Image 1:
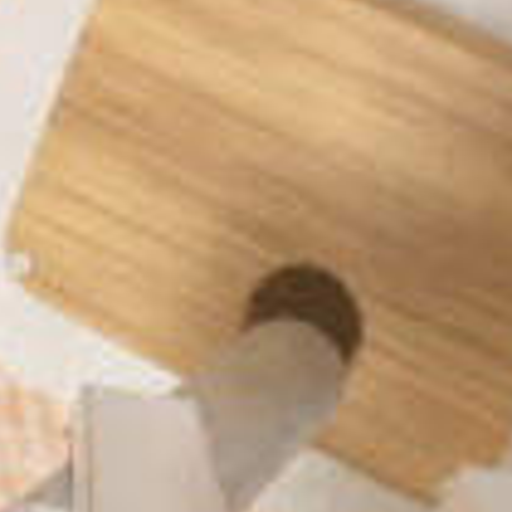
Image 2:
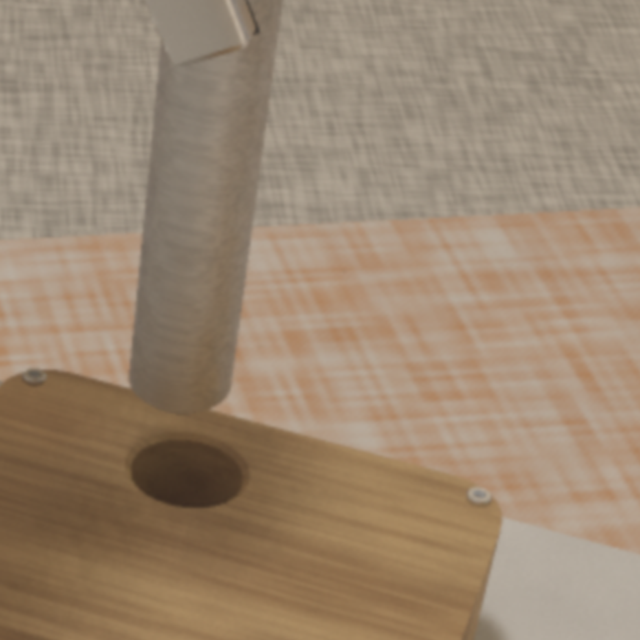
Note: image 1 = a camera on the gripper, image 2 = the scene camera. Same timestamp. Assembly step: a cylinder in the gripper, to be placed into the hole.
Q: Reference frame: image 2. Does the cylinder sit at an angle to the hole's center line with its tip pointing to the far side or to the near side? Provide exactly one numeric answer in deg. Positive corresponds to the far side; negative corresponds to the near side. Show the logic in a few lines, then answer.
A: Tip at [179, 388]
50 mm back along its center line: [204, 163]
If it were straight, that would be at [209, 153]
The difference has a component of 9.8 px to the near side
At about 2.98 px/mm, that's 9.8 / 2.98 = 3.3 mm
Its tail end leans asin(3.3 / 50) = 4° that way, so its tip points to the far side
So: 4
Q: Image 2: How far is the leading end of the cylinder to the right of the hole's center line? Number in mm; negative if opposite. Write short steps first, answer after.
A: Tip at [179, 388], hole at [187, 469]
Gap along the axis ≈ 16.1 mm
Pushed straight in, it lands at [169, 456]
Its miss has a component of 18.9 px left
Scale that way ≈ 5.37 px/mm
Offset = 18.9 / 5.37 = 3.5 mm
So: -3.5
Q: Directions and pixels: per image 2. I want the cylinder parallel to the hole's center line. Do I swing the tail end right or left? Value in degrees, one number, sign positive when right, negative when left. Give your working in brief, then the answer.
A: Tip at [179, 388]
50 mm back along its center line: [204, 163]
If it were straight, that would be at [209, 153]
The difference has a component of 3.6 px left
At about 5.89 px/mm, that's 3.6 / 5.89 = 0.6 mm
Its tail end leans asin(0.6 / 50) = 1° that way, so its tip points right
So: 1
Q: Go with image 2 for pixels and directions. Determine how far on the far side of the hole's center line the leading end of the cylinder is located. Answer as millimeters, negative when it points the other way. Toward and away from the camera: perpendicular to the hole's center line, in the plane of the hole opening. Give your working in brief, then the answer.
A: Image 2: tip at [179, 388], hole at [187, 469]
Image 1: tip at [291, 373], hole at [300, 325]
Let g be the gap along the axis, d the offset away from image 2's camera, and s the offset to the right in image 2
s ≈ -3.5 mm
In image 2 it looks 14.6 mm out along the axis: 0.79 g + 0.61 d = 14.6
In image 1 it looks 4.6 mm across the axis (down is positive): 0.55 d - 0.84 s = 4.6
Solving: g = 16.2 mm, d = 3.0 mm
So: 3.0
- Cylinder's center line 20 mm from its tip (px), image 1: [258, 403]
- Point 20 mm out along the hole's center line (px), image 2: [199, 383]
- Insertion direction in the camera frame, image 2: [-0.03, 0.79, 0.62]
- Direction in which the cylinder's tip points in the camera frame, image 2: [0.00, 0.75, 0.66]
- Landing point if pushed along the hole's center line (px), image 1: [316, 347]
